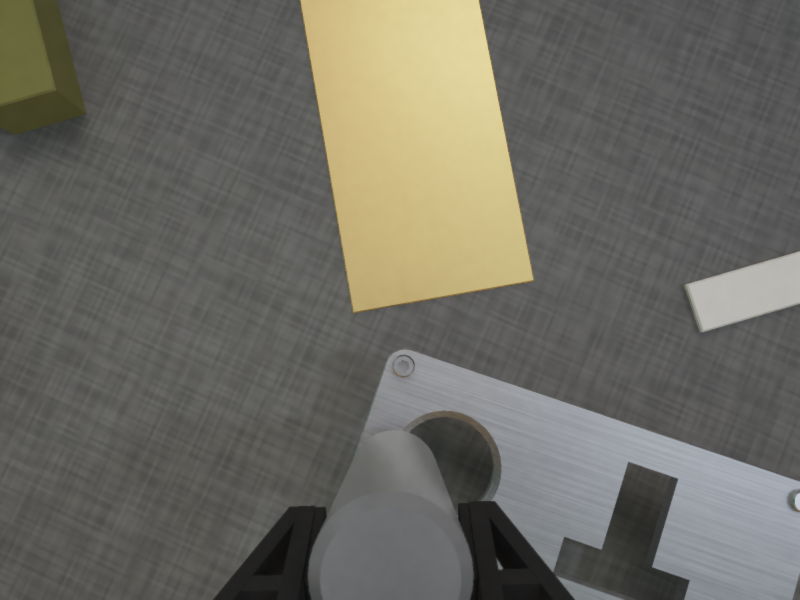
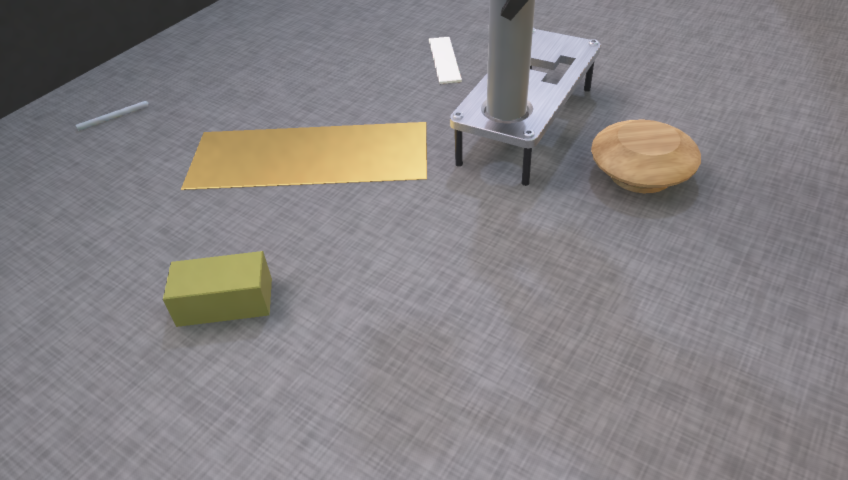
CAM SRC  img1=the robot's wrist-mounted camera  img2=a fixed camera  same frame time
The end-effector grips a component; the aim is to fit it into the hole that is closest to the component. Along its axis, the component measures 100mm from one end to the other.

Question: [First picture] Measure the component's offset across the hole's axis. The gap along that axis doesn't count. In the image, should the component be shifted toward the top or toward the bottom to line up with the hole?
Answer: Toward the top

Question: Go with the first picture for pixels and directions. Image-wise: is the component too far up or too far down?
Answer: Too far down

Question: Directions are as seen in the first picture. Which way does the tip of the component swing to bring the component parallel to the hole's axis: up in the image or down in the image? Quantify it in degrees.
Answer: 0 degrees

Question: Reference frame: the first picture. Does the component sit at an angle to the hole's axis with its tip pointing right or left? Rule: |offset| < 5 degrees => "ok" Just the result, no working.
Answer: ok

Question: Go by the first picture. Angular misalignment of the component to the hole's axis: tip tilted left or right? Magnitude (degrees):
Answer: left, 1 degree
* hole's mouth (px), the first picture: (445, 467)
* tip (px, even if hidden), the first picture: (394, 473)
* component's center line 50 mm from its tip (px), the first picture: (393, 508)
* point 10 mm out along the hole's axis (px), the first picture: (446, 472)
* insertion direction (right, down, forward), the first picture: [0.02, 0.09, 1.00]
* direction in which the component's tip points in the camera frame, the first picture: [0.00, 0.09, 1.00]
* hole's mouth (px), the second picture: (507, 108)
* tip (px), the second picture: (506, 111)
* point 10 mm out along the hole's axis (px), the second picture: (507, 94)
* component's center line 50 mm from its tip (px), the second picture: (510, 35)
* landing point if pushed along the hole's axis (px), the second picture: (506, 121)
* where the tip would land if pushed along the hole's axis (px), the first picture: (395, 469)

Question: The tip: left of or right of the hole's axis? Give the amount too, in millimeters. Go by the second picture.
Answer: 0 mm
